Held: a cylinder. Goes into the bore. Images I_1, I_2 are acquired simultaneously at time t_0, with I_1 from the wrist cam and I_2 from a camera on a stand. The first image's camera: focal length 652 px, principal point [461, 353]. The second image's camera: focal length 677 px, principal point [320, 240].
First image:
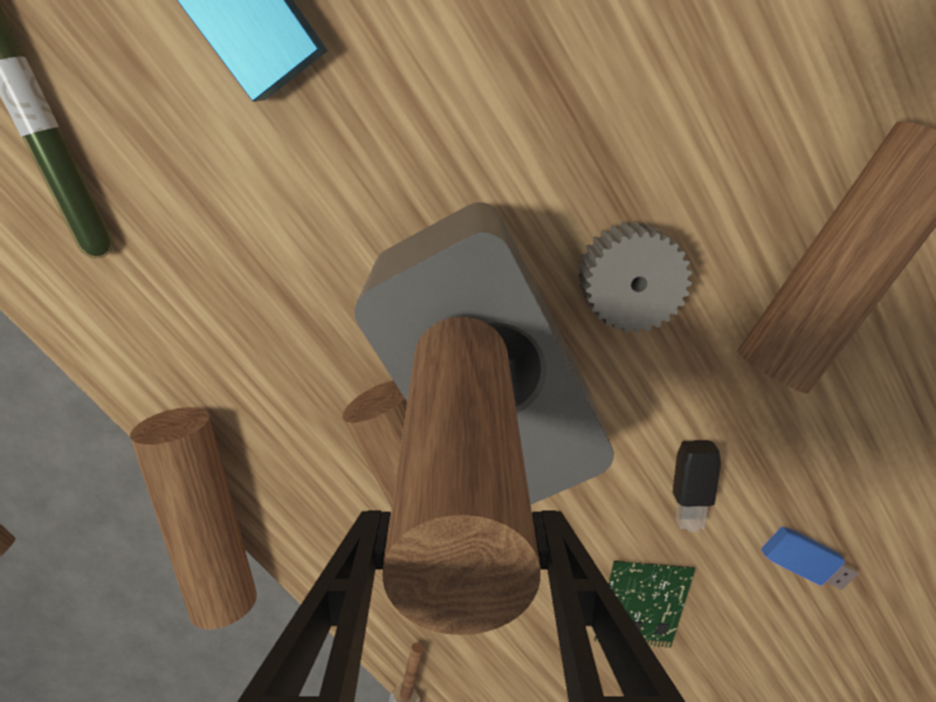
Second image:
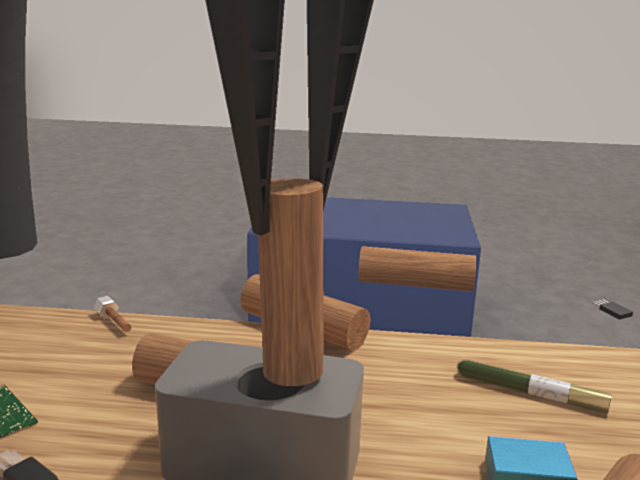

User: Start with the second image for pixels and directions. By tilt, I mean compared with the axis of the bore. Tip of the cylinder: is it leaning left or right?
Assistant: Right.
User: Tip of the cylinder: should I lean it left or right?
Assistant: Left.
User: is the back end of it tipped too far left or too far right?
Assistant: left
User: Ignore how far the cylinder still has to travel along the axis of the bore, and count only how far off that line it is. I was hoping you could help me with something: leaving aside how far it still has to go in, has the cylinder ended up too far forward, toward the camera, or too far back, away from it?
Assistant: back
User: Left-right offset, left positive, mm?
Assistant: -12.1 mm
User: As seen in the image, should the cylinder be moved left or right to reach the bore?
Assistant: Left
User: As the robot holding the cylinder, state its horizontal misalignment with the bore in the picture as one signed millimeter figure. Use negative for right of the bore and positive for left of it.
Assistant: -12.1 mm
